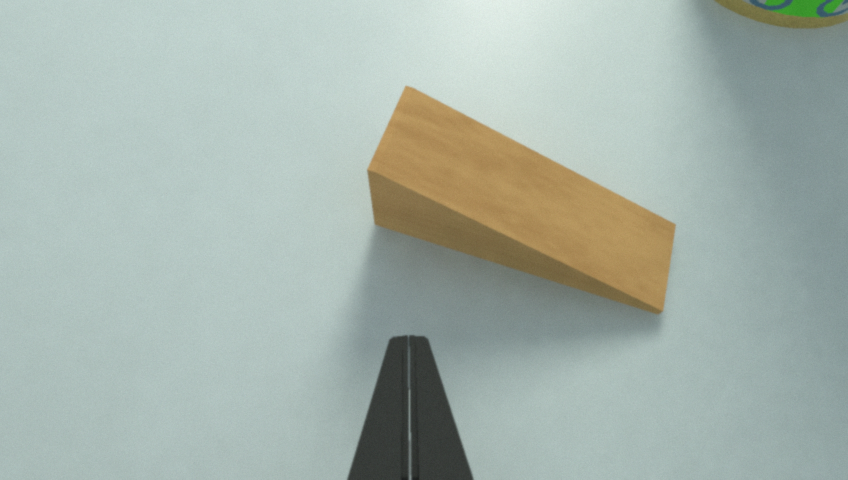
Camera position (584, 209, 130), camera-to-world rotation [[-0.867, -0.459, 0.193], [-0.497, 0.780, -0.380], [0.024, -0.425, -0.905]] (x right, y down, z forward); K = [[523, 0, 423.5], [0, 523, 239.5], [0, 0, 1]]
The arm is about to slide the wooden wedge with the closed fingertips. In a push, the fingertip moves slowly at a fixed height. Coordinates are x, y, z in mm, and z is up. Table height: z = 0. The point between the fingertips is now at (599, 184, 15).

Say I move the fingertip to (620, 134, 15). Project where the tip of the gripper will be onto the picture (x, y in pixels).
(437, 144)

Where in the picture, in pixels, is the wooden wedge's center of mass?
(491, 198)

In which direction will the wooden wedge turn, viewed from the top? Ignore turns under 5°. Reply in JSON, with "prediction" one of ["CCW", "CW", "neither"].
{"prediction": "CW"}

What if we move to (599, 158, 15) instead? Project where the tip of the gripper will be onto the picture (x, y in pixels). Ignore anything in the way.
(463, 250)
